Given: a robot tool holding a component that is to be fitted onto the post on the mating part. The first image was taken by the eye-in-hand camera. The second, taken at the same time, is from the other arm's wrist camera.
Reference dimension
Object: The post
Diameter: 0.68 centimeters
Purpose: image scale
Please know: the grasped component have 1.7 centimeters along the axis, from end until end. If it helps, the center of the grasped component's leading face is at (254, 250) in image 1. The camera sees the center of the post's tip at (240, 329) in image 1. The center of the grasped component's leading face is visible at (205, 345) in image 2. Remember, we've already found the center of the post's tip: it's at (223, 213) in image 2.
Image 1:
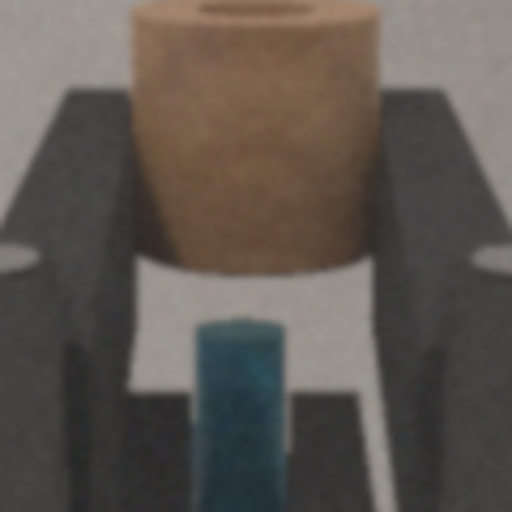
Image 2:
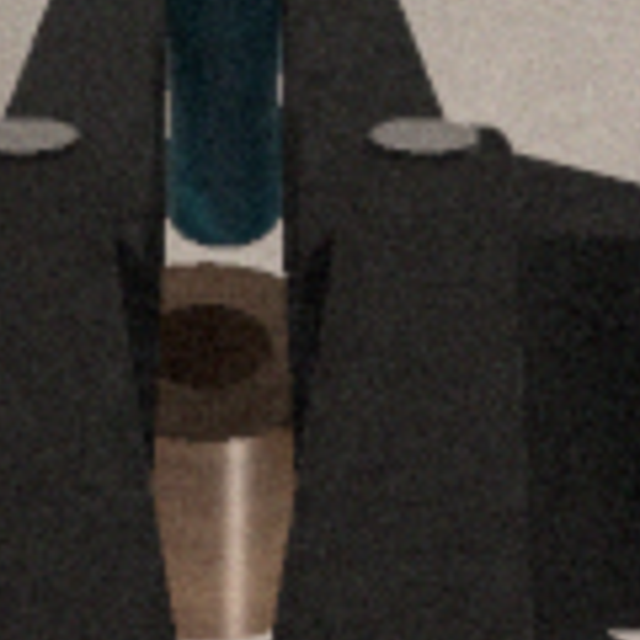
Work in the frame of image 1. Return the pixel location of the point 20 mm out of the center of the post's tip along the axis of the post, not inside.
(238, 52)

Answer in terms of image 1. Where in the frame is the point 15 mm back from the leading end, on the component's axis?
(255, 35)

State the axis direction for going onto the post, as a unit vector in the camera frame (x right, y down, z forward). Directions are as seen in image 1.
[0.01, 0.97, 0.24]

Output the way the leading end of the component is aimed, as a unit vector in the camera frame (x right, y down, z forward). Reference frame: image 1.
[0.00, 0.97, 0.26]

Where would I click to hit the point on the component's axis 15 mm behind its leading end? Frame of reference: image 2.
(205, 527)

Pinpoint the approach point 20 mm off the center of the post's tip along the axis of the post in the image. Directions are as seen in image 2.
(223, 455)

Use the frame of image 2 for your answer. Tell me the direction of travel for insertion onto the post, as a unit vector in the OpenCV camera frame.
[0.00, -0.80, -0.60]

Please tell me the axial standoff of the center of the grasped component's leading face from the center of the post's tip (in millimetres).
6.7 mm

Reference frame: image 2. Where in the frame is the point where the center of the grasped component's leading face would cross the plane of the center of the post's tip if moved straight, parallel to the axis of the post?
(205, 260)

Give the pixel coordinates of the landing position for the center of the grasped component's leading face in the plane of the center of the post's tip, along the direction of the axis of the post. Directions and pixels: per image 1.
(255, 343)

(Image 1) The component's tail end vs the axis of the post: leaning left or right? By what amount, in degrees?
0°

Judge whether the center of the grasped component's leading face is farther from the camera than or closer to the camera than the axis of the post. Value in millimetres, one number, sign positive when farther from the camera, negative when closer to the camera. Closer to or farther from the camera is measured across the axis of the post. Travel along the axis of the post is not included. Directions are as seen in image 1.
-4.5

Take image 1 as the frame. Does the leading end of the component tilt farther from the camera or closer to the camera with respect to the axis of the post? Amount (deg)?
Farther, 1°

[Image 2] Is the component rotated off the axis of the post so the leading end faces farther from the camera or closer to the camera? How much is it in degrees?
Farther, 1°
